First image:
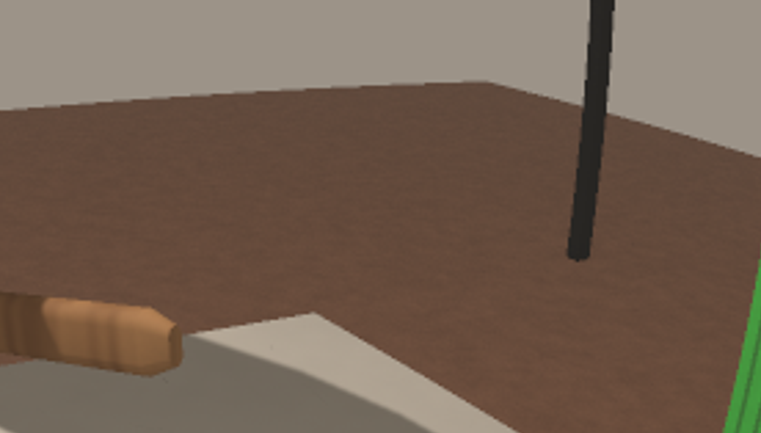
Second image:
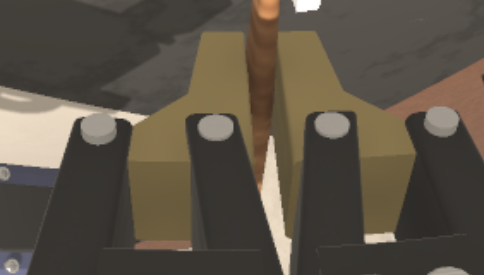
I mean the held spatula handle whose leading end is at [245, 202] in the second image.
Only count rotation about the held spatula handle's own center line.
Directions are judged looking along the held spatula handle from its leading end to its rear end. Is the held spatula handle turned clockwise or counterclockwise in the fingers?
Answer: clockwise
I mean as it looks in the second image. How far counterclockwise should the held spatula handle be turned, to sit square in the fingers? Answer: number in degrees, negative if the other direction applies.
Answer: -10
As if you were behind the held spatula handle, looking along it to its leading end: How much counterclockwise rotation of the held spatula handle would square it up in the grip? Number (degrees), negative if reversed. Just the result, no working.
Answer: -10
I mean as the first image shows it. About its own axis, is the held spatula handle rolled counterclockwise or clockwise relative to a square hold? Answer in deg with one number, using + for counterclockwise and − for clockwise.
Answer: -10
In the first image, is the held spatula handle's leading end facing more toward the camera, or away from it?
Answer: toward
